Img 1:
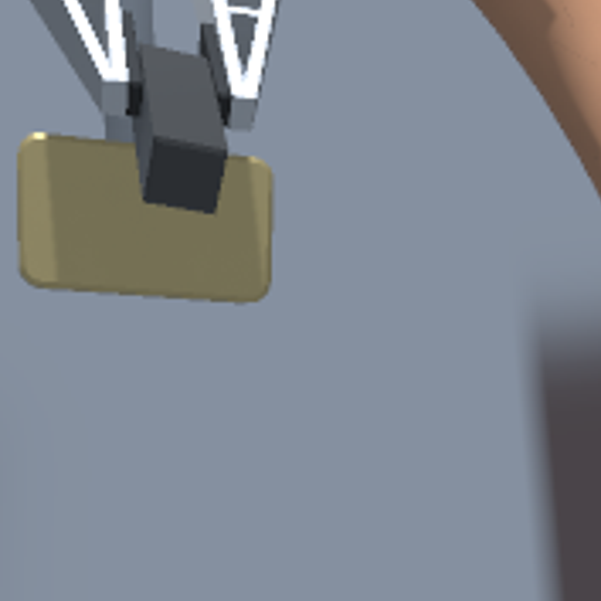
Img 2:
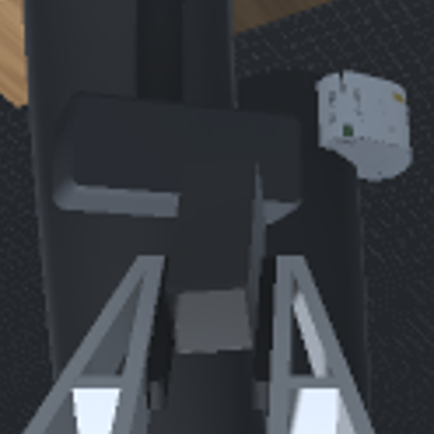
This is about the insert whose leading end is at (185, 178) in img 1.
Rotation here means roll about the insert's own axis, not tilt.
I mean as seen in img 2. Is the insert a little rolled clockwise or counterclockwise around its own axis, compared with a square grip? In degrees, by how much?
5° counterclockwise

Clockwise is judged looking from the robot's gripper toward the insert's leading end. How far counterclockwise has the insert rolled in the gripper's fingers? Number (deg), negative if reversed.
+5

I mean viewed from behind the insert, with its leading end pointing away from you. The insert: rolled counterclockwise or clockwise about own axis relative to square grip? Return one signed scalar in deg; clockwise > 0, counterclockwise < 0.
-5

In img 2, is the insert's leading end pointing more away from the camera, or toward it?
away
